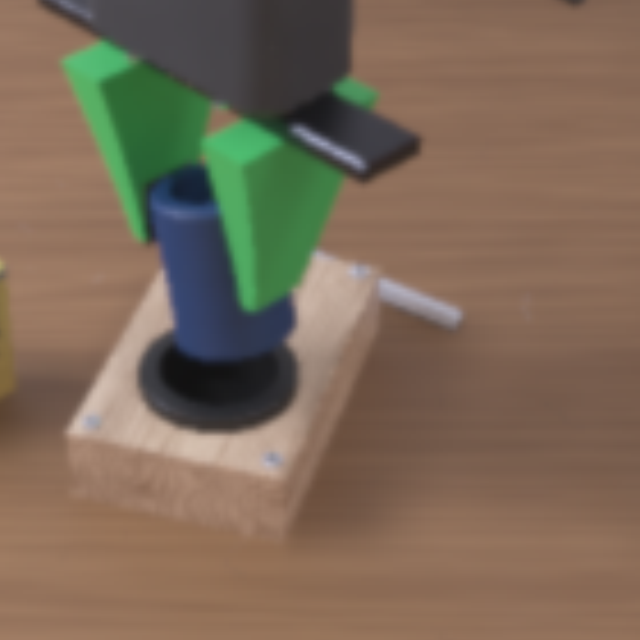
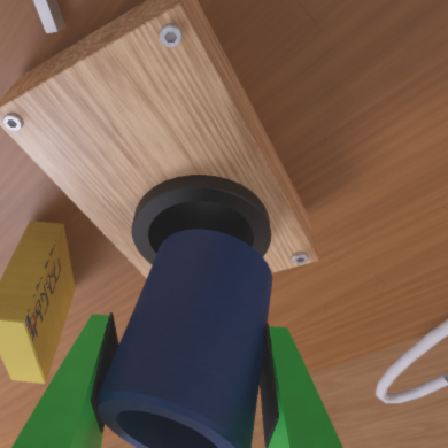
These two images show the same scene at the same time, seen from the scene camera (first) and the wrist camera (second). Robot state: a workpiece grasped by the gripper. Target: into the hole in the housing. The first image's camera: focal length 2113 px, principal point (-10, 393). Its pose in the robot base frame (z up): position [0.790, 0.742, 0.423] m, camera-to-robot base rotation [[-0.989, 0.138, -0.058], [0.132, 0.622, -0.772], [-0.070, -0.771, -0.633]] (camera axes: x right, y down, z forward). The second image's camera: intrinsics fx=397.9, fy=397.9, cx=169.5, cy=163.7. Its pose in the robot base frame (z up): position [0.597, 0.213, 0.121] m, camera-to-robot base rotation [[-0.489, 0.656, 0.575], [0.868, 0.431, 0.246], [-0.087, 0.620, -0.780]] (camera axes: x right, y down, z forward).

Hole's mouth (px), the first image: (218, 367)
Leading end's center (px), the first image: (236, 328)
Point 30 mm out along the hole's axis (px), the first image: (217, 285)
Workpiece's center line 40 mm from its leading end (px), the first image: (215, 204)
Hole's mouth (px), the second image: (200, 239)
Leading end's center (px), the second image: (213, 270)
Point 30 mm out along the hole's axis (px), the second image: (197, 320)
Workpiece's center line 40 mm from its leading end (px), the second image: (175, 409)
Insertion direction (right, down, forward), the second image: [0.09, -0.62, 0.78]
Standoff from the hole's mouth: 15.0 mm
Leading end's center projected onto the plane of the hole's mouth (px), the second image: (213, 233)
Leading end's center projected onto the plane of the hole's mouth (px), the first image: (236, 368)

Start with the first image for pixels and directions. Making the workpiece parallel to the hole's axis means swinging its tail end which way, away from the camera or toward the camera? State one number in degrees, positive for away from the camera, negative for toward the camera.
-9

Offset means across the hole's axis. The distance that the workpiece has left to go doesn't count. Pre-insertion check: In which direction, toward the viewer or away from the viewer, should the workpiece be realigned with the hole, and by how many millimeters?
Away from the viewer, 0.8 mm

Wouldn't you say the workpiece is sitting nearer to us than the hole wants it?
Yes

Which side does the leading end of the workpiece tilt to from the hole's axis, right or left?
Right

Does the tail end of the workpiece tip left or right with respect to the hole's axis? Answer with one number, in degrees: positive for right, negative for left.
-9

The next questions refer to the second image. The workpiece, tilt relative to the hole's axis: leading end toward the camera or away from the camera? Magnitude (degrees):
0°

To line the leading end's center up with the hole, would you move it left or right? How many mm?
Left, 4.3 mm

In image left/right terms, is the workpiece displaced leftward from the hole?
No
